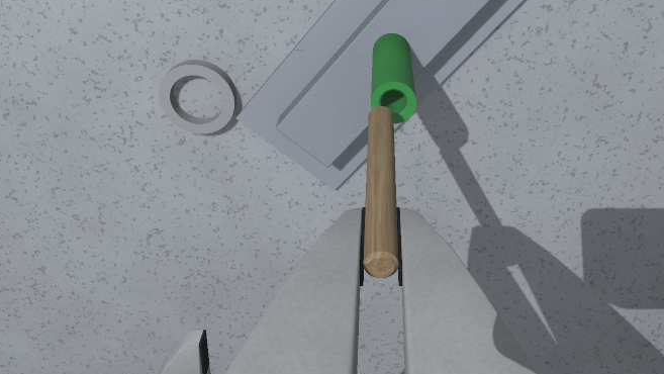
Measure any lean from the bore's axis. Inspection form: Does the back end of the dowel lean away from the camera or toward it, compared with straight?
The back end leans 3.2° away from the camera.
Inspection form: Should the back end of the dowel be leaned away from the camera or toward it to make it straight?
The back end should be leaned 3.2° toward the camera.
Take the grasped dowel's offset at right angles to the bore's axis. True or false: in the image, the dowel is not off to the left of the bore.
False
